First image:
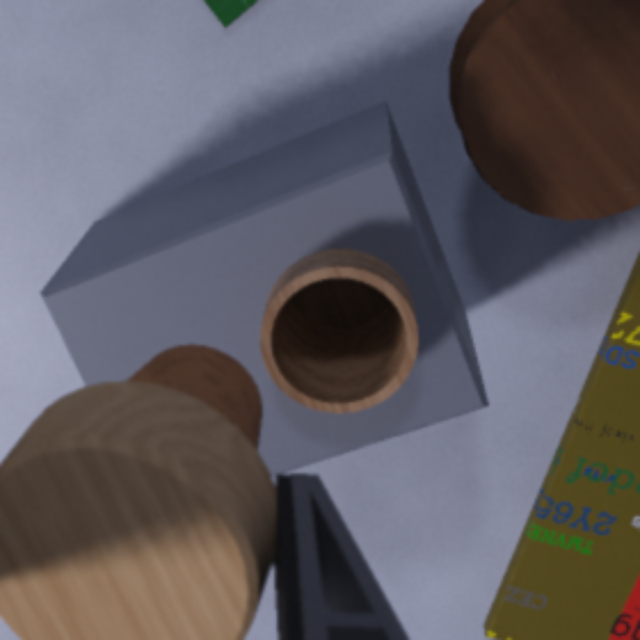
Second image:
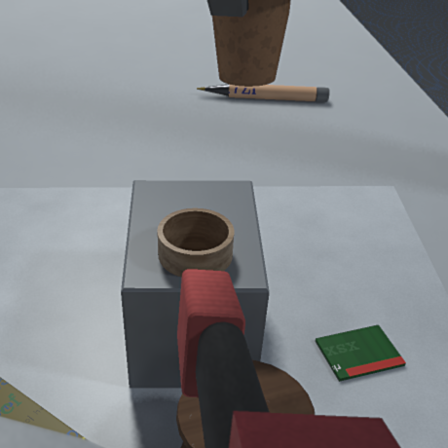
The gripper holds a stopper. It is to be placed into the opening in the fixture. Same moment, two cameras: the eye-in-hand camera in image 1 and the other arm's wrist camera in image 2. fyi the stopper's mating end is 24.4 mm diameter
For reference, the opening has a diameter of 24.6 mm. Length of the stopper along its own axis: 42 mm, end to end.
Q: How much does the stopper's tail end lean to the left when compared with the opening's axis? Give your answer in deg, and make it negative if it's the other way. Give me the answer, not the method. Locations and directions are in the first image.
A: 7
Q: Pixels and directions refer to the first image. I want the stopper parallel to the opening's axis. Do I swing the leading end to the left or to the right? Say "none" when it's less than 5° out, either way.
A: Left
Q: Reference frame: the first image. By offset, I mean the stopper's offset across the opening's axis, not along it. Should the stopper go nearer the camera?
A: No
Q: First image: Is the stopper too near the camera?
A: Yes
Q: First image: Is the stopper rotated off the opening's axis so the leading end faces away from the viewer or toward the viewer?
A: Toward
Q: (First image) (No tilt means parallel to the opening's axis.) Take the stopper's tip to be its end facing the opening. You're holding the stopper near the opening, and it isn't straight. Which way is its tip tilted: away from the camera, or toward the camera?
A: toward
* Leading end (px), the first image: [198, 404]
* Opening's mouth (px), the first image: [338, 341]
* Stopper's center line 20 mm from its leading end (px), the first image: [160, 474]
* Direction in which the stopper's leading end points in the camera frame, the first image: [0.28, -0.44, 0.86]
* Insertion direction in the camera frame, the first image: [0.16, -0.38, 0.91]
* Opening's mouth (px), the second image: [195, 230]
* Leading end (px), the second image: [247, 78]
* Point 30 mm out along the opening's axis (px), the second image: [197, 159]
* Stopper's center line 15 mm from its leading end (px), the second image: [249, 30]
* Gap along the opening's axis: 53 mm
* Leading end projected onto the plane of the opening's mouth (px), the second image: [237, 208]
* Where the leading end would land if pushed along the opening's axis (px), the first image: [233, 289]
